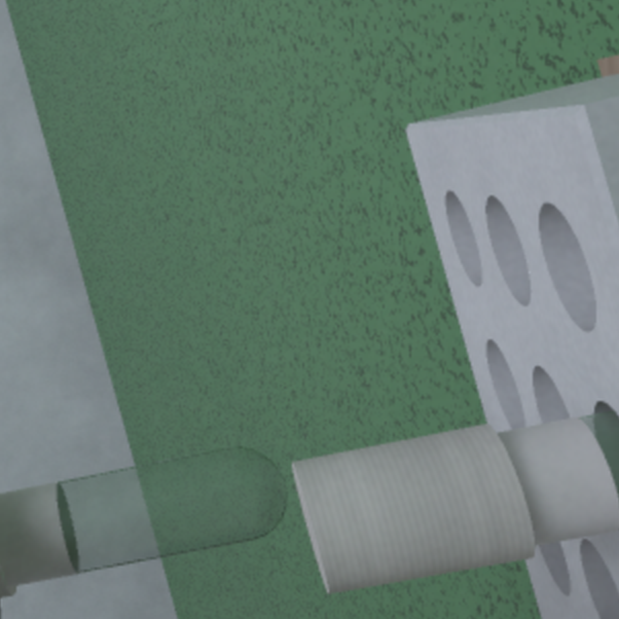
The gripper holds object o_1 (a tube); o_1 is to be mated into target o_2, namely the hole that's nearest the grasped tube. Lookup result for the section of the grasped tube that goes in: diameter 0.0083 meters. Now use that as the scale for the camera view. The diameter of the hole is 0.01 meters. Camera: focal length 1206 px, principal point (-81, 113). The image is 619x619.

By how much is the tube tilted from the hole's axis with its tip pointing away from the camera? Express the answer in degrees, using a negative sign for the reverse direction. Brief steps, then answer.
Tip at (285, 484)
20 mm back along its center line: (70, 526)
If it were straight, that would be at (70, 526)
The difference has a component of 0.0 px away from the camera
At about 1.42 px/mm, that's 0.0 / 1.42 = 0.0 mm
Its back end leans asin(0.0 / 20) = 0° that way
Final answer: 0
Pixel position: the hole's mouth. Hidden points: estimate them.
(556, 422)
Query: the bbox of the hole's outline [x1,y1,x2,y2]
[532, 365, 581, 481]
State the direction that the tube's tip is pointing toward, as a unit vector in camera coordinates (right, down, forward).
[0.95, -0.25, -0.18]
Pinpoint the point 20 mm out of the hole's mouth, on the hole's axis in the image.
(325, 467)
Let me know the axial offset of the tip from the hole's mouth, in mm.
23.8
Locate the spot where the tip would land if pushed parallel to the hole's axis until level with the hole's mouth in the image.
(559, 431)
